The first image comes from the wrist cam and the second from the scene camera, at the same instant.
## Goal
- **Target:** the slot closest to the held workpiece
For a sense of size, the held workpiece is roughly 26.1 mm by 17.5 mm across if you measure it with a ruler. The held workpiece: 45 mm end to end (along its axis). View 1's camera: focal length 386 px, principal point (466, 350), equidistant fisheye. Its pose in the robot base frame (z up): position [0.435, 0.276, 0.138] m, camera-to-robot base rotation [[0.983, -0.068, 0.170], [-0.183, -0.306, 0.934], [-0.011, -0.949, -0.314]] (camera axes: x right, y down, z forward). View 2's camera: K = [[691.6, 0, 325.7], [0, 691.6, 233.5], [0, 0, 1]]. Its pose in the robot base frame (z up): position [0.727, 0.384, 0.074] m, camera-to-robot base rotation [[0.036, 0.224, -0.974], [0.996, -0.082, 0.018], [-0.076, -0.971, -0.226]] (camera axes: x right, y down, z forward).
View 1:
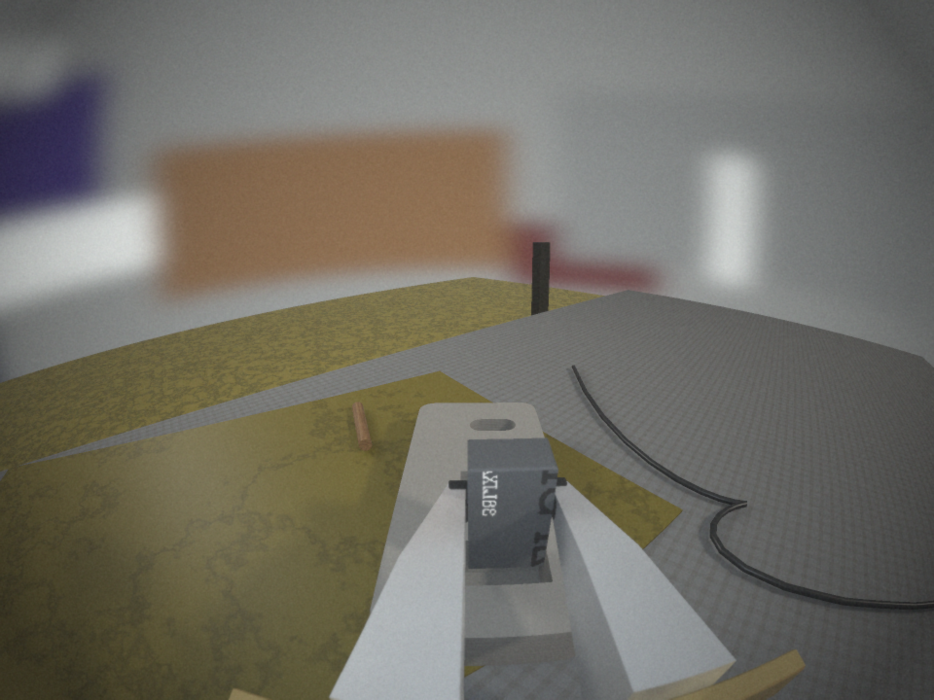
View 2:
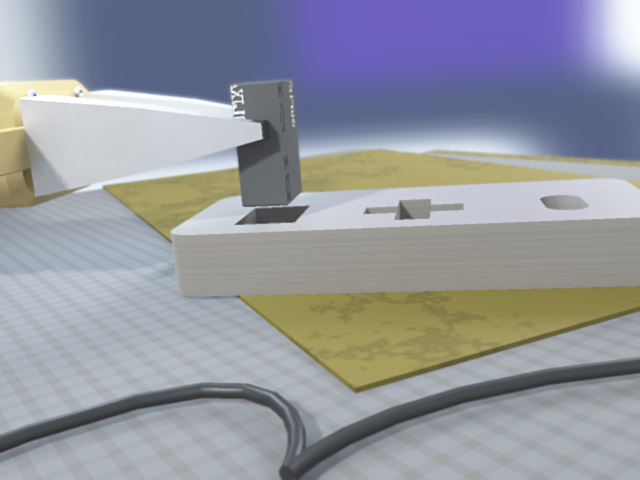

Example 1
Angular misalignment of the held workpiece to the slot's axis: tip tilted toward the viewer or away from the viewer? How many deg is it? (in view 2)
0 degrees

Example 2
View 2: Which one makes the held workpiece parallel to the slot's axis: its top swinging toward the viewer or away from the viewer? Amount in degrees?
0 degrees

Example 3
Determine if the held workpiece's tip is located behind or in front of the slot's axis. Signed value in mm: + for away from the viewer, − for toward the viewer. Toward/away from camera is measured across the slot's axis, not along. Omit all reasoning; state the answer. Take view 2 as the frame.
+0.9

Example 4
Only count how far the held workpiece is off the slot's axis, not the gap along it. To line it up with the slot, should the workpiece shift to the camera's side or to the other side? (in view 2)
the camera's side

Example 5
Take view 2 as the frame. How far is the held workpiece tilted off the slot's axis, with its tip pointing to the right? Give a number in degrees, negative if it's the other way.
0
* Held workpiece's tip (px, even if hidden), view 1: (504, 551)
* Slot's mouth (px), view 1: (506, 561)
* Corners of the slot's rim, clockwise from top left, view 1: (464, 540), (543, 538), (552, 582), (463, 585)
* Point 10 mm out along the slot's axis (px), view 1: (507, 543)
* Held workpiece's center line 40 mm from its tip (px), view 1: (510, 464)
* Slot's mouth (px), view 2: (273, 214)
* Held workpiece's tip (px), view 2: (273, 199)
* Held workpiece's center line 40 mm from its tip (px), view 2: (264, 93)
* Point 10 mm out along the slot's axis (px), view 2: (271, 189)
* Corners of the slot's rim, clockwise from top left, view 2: (233, 225), (255, 207), (310, 205), (294, 222)
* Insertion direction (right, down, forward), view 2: [0.08, 0.97, 0.23]
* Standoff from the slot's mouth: 5.6 mm
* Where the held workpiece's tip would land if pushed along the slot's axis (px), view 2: (274, 214)
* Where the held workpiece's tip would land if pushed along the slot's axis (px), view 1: (503, 560)

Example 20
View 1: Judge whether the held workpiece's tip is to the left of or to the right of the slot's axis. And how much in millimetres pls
Left, 1.0 mm

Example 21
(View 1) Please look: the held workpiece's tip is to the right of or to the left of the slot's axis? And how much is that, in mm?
Left, 1.0 mm
